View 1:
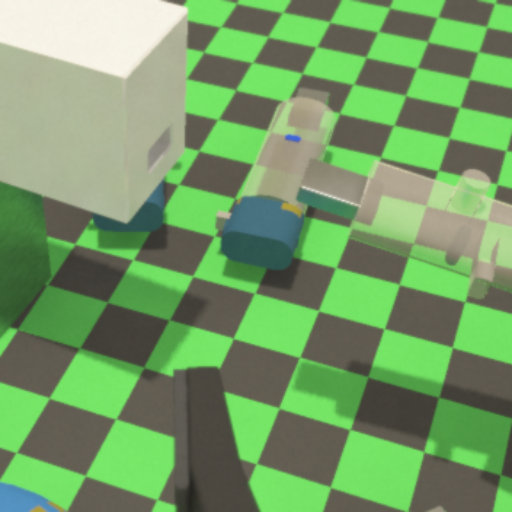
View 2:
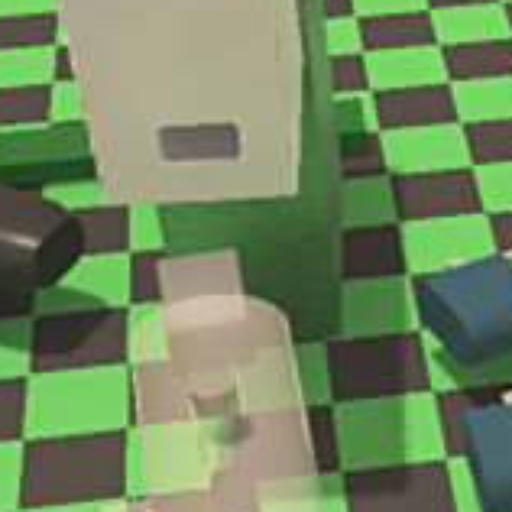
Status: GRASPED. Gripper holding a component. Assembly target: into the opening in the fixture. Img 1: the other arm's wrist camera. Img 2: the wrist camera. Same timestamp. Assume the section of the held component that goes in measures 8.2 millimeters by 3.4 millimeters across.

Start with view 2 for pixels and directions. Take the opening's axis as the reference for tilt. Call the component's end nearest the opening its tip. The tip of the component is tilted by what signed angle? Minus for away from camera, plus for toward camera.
+6°
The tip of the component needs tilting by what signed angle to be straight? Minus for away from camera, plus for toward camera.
-6°
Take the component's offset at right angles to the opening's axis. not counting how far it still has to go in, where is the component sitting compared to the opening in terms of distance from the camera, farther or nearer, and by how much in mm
nearer, 1.7 mm
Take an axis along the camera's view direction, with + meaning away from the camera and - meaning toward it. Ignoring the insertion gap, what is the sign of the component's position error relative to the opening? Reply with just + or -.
-
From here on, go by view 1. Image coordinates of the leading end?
[302, 179]
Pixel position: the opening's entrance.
[160, 148]
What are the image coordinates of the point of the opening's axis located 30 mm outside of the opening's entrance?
[319, 197]
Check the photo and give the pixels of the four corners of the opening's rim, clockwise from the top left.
[172, 123], [172, 144], [148, 173], [148, 152]
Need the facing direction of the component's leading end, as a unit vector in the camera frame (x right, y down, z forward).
[-0.94, -0.33, 0.08]
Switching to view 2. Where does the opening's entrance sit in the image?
[199, 144]
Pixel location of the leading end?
[198, 265]
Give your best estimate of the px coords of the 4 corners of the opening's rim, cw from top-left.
[155, 129], [237, 124], [242, 159], [162, 163]
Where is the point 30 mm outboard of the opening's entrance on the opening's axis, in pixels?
[181, 298]
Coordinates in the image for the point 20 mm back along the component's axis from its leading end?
[220, 408]
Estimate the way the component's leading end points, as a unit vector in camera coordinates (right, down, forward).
[-0.21, -0.80, 0.55]
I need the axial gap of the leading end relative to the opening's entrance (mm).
26.2 mm
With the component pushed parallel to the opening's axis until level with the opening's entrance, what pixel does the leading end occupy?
[212, 133]
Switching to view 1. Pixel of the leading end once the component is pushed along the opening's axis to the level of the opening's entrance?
[164, 137]
